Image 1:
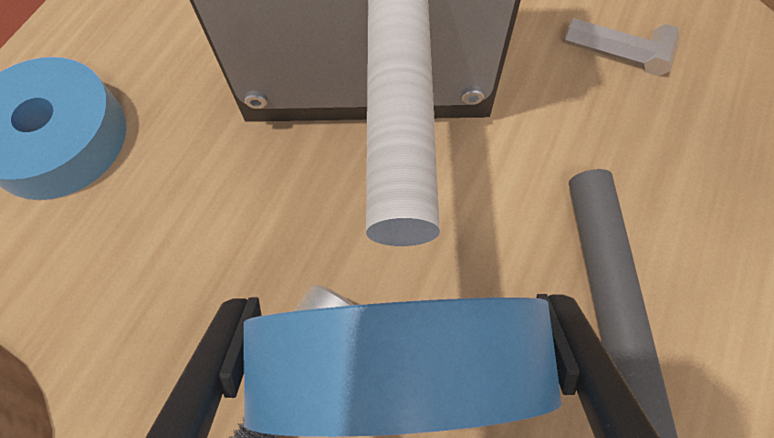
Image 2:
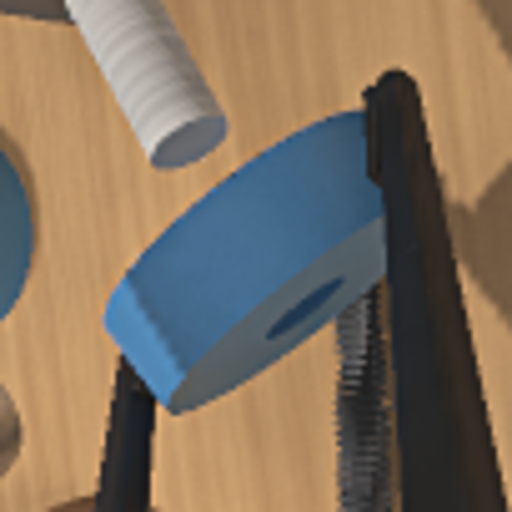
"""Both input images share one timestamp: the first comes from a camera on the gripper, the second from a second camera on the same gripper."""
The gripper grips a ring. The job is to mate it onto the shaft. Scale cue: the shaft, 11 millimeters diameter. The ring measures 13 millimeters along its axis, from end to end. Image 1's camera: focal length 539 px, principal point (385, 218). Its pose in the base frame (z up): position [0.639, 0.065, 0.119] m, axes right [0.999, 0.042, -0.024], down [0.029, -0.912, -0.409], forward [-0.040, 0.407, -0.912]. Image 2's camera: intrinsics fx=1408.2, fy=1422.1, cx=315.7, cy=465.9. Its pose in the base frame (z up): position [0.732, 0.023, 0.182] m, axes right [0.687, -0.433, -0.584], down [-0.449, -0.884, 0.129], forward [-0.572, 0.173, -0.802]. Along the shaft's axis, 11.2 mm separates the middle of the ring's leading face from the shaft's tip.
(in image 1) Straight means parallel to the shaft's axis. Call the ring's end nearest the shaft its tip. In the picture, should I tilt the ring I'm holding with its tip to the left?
No
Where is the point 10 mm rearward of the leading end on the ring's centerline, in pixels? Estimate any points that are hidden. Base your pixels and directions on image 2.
(289, 287)
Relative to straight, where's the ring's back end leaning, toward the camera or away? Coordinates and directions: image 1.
It's leaning away from the camera.
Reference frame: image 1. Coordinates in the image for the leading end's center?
(395, 313)
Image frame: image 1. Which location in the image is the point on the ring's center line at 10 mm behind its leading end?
(400, 384)
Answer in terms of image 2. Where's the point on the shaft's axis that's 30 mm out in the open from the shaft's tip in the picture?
(301, 348)
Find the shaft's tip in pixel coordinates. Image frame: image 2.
(190, 143)
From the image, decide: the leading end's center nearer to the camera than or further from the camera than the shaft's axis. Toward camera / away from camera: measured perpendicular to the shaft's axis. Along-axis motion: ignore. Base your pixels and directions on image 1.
Further
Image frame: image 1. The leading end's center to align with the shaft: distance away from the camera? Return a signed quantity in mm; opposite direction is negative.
-3.3
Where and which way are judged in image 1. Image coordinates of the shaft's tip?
(402, 233)
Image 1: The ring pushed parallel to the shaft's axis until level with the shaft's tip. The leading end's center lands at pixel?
(394, 241)
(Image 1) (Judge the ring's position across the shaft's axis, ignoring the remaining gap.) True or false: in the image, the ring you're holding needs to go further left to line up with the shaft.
False
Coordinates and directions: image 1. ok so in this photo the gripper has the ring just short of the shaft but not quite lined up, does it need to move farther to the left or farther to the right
farther to the right
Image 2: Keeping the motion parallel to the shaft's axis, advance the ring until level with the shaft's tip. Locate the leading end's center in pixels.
(200, 151)
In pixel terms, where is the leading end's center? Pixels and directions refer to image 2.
(241, 224)
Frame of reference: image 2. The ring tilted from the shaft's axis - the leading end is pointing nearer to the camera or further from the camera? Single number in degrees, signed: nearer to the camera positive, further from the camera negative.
7.5
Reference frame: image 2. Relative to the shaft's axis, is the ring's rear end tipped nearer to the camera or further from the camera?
Further
